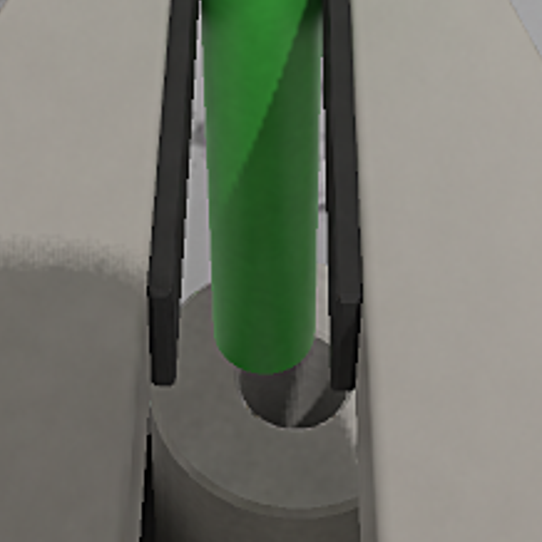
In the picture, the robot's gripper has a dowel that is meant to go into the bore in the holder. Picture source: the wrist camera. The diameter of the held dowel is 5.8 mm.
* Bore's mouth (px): x=293, y=376
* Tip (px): x=264, y=328
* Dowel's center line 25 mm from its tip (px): x=261, y=14
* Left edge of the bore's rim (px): x=239, y=373
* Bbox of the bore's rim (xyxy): [239, 328, 348, 426]
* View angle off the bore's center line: 34 degrees
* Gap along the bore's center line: 8.1 mm
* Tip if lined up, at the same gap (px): x=297, y=293
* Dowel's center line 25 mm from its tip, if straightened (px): x=272, y=10
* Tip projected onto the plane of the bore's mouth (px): x=262, y=410
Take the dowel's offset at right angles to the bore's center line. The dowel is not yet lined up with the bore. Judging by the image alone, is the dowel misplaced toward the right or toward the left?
Toward the left
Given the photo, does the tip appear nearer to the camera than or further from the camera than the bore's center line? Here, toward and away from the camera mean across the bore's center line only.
Nearer
